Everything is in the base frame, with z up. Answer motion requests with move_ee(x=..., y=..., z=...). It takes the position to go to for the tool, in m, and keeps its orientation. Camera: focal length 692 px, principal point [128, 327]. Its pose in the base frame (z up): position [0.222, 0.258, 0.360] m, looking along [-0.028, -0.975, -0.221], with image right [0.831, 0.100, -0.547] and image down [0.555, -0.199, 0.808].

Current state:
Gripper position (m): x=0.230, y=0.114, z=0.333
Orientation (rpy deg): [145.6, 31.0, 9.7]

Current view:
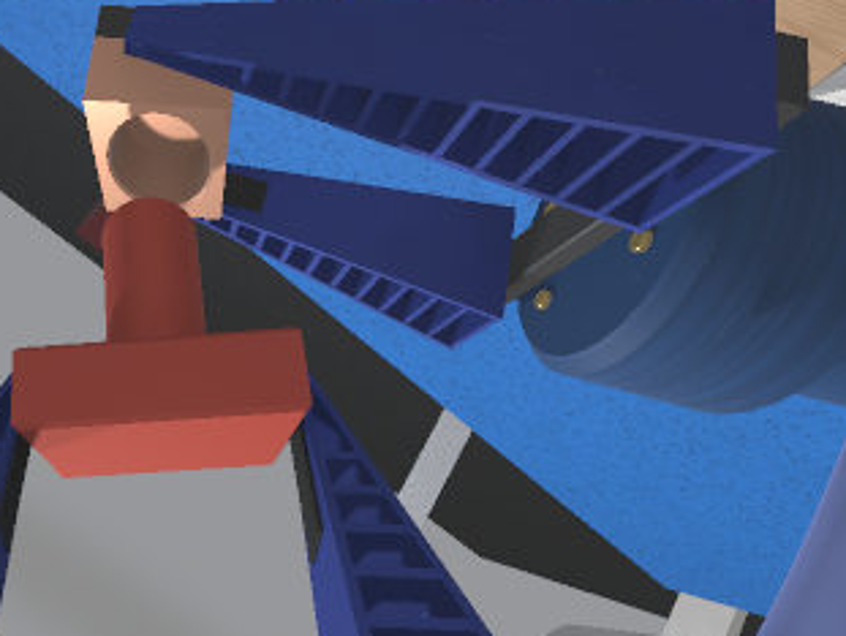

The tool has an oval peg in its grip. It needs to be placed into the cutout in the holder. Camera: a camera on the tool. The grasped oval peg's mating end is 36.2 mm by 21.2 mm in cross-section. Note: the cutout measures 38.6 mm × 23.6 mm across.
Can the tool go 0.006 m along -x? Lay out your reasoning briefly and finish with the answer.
Now at x=0.230, y=0.114, z=0.333
Move by x=-0.006, y=0.000, z=0.000
x: 0.230 - 0.006 = 0.224
y: 0.114 + 0.000 = 0.114
z: 0.333 + 0.000 = 0.333
=> move_ee(x=0.224, y=0.114, z=0.333)
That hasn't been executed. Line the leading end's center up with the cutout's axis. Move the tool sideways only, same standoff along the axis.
move_ee(x=0.230, y=0.114, z=0.333)
